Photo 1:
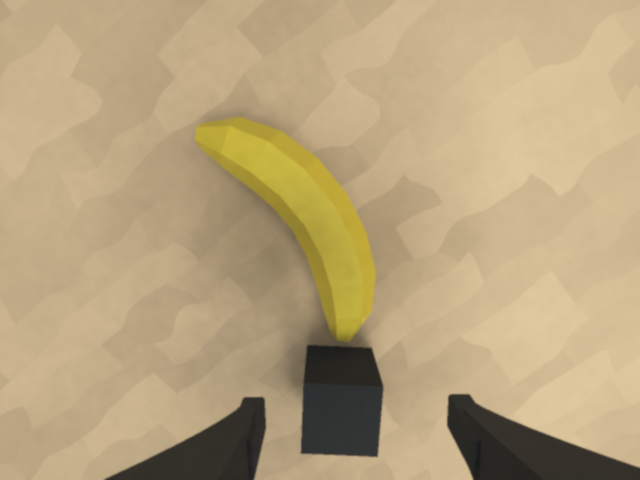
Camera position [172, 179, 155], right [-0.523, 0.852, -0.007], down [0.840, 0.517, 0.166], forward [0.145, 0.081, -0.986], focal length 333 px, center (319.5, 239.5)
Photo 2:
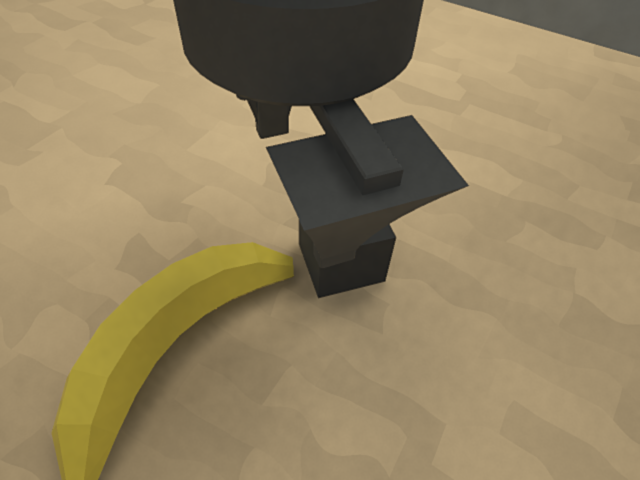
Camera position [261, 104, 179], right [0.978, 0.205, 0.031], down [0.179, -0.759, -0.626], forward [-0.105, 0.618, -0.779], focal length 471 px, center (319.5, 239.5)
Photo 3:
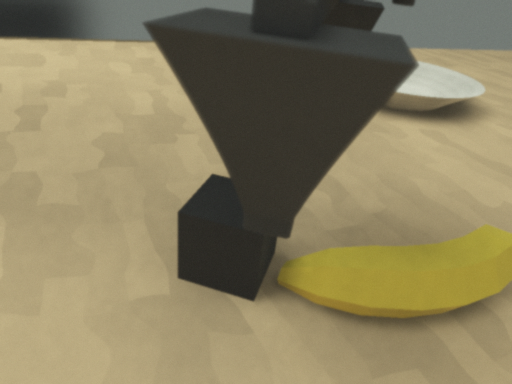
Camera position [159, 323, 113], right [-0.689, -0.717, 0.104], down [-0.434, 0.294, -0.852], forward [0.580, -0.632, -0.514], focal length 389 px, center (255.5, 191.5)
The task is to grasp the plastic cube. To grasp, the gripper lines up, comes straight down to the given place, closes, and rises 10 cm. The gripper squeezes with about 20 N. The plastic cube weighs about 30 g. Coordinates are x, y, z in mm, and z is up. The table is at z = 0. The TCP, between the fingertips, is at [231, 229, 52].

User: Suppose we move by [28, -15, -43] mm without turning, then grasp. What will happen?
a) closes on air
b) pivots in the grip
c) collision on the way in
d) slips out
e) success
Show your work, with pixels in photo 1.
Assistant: Open fingertips: [223, 382] and [353, 380]
Their height above the table: 9 mm
Way in: a finger hits the plastic cube at [361, 399].
Answer: c

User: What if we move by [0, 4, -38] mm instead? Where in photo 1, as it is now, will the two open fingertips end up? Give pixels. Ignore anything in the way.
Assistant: [287, 360] and [423, 358]

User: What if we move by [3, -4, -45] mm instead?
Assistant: [271, 349] and [402, 347]
